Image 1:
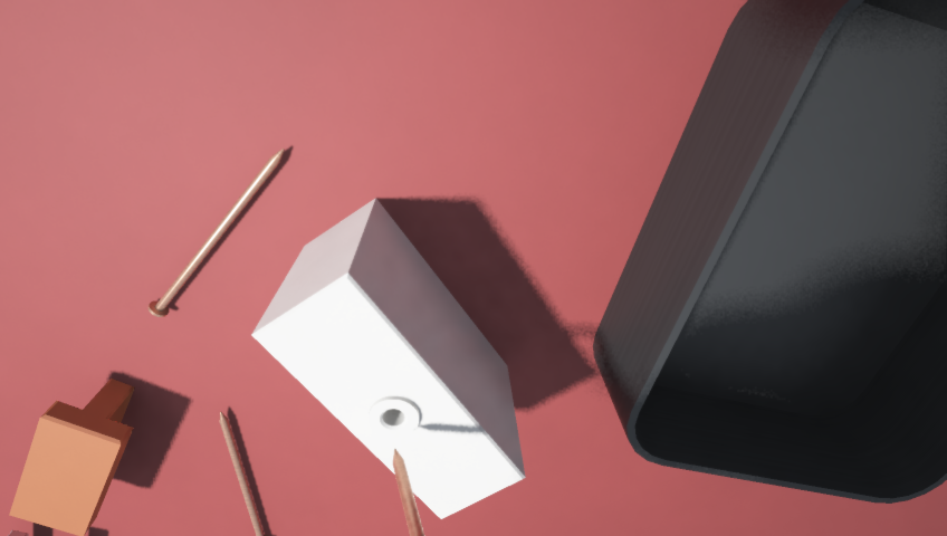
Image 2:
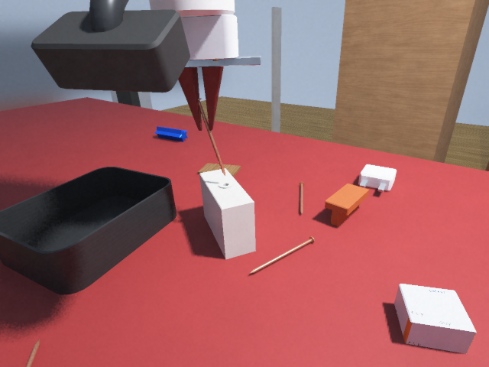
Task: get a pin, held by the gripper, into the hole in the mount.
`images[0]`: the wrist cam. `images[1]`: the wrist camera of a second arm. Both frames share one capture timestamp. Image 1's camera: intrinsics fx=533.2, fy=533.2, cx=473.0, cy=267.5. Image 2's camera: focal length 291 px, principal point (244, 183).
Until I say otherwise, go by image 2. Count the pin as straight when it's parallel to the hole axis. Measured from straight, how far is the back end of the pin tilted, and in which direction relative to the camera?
7°, away from the camera
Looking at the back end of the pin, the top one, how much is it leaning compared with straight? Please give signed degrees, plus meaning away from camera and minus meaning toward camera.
+7°
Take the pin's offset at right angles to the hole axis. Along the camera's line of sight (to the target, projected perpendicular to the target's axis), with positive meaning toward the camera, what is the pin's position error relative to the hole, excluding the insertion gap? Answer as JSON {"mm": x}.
{"mm": -3}
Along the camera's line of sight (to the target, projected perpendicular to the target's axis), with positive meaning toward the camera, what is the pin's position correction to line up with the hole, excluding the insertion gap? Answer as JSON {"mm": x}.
{"mm": 3}
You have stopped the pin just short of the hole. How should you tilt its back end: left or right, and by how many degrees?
Right, 14°
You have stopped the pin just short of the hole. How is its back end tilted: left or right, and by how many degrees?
Left, 14°
